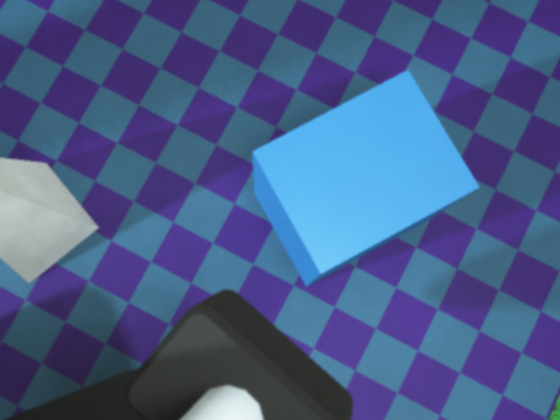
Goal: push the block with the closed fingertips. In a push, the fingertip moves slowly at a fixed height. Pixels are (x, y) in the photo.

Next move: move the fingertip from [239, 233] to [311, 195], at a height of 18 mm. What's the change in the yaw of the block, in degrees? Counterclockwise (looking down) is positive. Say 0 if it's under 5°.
-9
